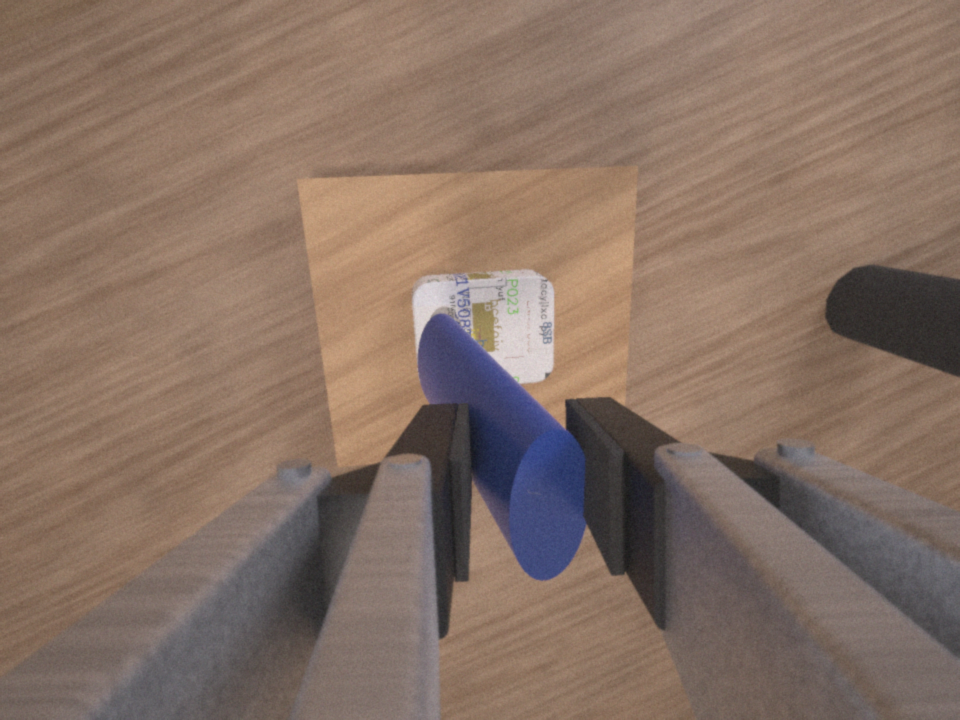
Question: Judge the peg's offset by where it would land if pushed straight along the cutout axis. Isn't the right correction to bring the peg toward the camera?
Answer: No
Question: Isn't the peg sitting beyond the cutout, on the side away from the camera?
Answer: No
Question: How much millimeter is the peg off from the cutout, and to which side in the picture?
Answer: 2.9 mm to the left
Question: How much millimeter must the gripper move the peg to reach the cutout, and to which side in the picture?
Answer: 2.9 mm to the right
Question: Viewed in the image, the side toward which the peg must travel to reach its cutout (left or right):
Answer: Right
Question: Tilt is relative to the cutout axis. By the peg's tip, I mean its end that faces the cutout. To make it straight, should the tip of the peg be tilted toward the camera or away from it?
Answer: The tip should be tilted 4° away from the camera.
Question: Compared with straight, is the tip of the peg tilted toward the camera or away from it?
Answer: The tip is tilted 4° toward the camera.
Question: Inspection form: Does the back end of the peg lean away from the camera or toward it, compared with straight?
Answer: The back end leans 4° away from the camera.
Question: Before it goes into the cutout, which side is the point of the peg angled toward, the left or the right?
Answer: It's angled toward the left.
